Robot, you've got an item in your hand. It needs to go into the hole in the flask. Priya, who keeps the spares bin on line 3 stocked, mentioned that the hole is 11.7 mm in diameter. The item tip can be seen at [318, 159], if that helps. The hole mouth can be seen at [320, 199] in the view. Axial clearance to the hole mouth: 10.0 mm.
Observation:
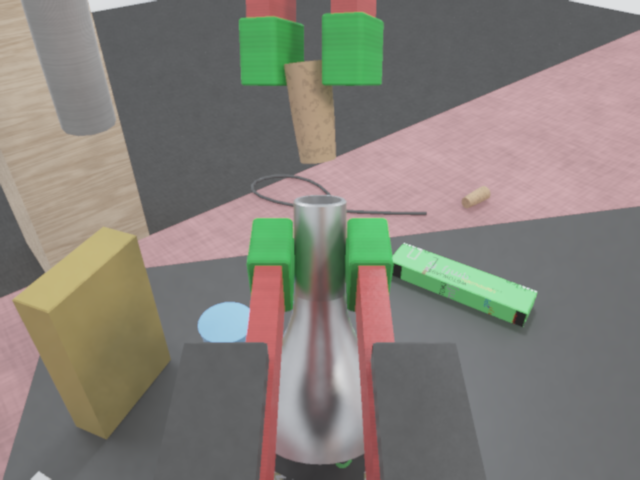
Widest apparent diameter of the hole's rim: 43 px
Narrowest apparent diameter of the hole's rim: 9 px
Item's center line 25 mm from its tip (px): [307, 63]

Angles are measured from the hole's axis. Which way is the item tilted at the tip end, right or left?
Right

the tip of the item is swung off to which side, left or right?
right

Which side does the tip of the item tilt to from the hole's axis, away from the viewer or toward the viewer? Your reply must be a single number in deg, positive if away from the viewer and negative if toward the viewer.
2.2
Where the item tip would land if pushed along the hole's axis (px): [318, 196]
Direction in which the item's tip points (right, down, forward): [0.11, 0.94, 0.32]

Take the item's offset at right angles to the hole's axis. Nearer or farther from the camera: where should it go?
nearer

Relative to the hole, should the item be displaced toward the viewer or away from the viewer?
Toward the viewer
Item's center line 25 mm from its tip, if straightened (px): [318, 62]
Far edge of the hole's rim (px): [319, 195]
